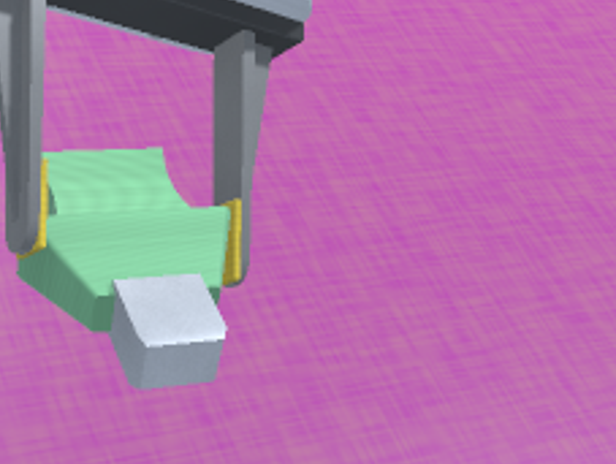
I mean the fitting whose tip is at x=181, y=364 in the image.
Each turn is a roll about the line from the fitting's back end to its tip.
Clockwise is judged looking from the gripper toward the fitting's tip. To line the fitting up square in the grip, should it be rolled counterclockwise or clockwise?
Counterclockwise

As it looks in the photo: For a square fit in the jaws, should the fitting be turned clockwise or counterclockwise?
Clockwise
